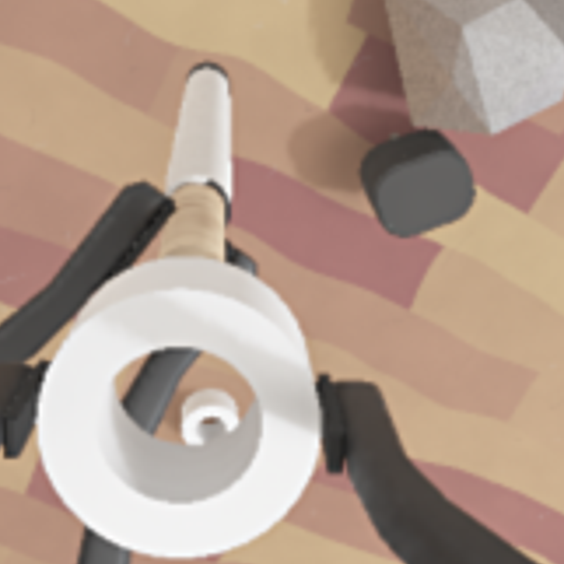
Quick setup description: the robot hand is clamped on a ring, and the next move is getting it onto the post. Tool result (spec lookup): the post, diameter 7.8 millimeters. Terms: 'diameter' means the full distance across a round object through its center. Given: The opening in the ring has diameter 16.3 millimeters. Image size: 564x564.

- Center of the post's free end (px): (190, 277)
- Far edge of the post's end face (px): (187, 309)
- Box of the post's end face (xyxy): [155, 244, 224, 309]
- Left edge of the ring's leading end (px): (63, 365)
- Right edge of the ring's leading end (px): (307, 385)
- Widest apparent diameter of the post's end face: 70 px
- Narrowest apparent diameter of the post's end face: 65 px
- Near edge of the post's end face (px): (192, 244)
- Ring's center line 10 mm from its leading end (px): (181, 409)
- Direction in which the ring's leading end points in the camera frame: [-0.01, -0.17, 0.98]
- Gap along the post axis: 3.0 mm
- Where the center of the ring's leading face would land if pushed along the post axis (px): (187, 363)
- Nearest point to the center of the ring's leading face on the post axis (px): (189, 287)
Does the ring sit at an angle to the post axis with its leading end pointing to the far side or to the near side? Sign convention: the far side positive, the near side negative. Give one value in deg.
8
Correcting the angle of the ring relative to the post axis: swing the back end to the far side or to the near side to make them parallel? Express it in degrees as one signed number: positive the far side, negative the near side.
8
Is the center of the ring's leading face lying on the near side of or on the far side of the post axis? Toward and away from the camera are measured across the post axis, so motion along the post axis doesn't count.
Far side
